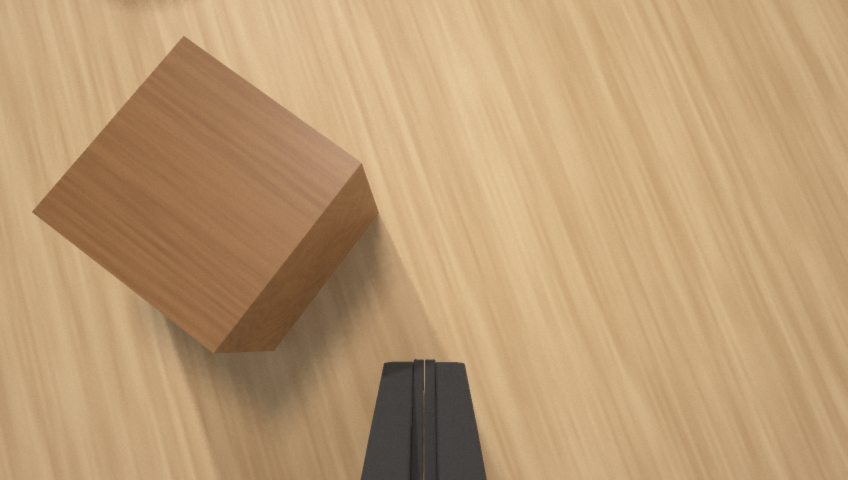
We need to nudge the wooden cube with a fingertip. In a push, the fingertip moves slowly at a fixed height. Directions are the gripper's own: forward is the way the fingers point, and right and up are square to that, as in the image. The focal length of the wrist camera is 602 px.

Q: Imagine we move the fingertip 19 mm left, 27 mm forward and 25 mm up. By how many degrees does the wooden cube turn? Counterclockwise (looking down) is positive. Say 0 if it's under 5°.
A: 28
